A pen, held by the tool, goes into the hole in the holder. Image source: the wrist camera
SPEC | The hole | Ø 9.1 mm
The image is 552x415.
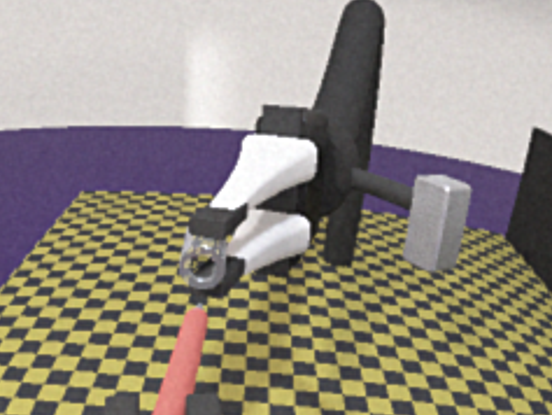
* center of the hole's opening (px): (202, 268)
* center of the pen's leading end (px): (200, 303)
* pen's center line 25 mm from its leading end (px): (194, 326)
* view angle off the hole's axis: 23 degrees
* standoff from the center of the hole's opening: 0.5 mm
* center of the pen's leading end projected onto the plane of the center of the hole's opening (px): (200, 303)
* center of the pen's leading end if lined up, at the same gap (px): (202, 269)
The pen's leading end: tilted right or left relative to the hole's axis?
right
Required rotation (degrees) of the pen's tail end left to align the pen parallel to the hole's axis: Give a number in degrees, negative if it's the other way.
-3
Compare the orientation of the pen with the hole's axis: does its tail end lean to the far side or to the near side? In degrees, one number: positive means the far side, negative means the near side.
-8
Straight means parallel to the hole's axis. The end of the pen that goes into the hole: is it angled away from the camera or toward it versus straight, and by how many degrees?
Away from the camera, 8°
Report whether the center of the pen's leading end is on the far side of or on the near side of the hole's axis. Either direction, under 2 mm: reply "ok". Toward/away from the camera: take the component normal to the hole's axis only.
far side
